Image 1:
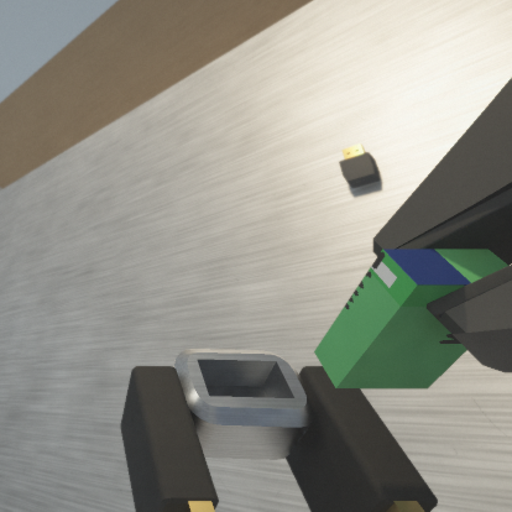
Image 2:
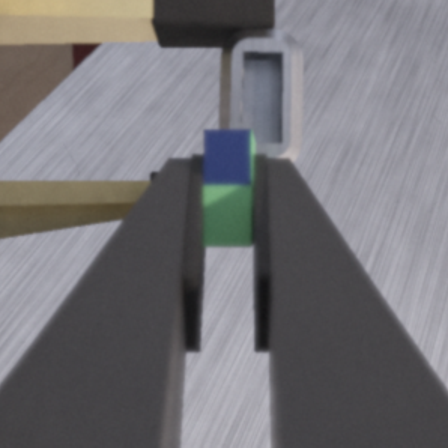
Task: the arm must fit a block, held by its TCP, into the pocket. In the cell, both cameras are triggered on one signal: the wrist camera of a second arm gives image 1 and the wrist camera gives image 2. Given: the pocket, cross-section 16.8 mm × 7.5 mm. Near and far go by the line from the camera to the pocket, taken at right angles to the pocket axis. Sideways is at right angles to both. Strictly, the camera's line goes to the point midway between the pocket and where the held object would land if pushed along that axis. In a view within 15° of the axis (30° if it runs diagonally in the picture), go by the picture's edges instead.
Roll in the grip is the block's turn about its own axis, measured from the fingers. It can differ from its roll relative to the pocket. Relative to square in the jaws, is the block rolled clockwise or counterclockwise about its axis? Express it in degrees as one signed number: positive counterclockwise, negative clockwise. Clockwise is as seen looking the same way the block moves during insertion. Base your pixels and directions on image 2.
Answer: 0
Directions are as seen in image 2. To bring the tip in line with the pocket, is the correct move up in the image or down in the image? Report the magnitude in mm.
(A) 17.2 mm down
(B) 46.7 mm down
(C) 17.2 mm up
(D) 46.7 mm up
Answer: C
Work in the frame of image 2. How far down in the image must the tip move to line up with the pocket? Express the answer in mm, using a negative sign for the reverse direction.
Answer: -17.2
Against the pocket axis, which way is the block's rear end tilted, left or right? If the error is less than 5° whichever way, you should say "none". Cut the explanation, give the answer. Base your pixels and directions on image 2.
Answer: none
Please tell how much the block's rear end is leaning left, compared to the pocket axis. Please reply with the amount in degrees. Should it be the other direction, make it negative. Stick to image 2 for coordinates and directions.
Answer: 1
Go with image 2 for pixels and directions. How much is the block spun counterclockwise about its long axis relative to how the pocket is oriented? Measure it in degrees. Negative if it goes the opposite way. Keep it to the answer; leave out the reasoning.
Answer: 1
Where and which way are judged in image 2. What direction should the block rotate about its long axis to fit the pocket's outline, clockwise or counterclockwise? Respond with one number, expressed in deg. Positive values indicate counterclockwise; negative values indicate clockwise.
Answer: -1
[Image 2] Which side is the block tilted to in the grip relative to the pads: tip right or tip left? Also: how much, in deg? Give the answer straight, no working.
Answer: right, 2°
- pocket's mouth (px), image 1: (244, 377)
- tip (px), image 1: (368, 369)
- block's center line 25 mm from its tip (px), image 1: (444, 278)
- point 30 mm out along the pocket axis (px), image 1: (292, 278)
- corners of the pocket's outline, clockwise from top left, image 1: (196, 359), (276, 361), (295, 398), (209, 396)
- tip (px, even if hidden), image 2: (235, 191)
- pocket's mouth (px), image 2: (262, 97)
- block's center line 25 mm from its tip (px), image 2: (228, 187)
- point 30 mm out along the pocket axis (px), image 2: (265, 72)
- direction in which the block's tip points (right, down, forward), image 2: [0.03, 0.18, 0.98]
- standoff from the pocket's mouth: 11.5 mm
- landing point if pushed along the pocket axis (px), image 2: (236, 192)
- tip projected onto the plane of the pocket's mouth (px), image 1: (342, 403)
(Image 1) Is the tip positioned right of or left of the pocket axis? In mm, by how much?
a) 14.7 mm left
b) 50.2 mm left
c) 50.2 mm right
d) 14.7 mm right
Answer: d
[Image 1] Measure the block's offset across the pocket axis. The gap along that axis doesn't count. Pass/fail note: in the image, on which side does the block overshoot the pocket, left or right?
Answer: Right
